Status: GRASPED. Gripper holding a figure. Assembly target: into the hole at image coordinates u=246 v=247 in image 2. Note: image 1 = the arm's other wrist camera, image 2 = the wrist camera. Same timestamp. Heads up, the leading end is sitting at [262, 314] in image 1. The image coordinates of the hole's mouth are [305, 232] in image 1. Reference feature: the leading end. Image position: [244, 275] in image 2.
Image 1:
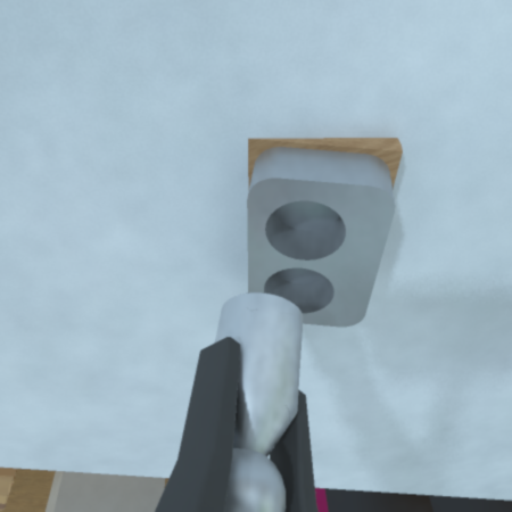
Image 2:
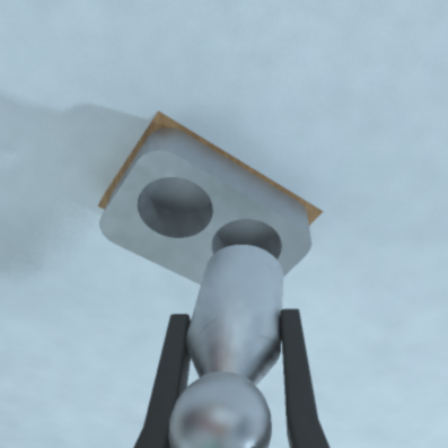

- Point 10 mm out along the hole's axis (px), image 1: [304, 253]
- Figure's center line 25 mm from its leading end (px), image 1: [251, 395]
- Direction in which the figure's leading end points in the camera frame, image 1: [0.08, -0.75, 0.65]
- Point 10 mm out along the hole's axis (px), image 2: [246, 264]
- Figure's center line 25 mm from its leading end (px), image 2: [234, 338]
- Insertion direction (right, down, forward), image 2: [-0.02, -0.54, 0.84]
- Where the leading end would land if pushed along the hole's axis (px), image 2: [246, 218]
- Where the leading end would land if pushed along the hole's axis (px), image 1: [271, 246]
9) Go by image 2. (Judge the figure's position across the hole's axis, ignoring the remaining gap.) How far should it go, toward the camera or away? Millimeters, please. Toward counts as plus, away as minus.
-13.7 mm
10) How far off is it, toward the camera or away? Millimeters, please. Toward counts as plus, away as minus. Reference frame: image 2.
+13.7 mm
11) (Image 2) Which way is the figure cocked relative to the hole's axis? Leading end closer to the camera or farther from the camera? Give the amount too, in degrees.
3° farther
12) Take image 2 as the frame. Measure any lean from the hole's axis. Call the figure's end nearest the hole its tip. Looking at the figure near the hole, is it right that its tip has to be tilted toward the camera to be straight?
Yes
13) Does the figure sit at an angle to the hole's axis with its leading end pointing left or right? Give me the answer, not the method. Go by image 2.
Right
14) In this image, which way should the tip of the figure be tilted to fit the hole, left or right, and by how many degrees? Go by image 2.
Left, 5 degrees
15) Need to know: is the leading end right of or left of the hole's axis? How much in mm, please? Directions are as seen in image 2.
0.6 mm left
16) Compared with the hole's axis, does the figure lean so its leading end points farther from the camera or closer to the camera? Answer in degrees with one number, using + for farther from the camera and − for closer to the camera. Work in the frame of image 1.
-6
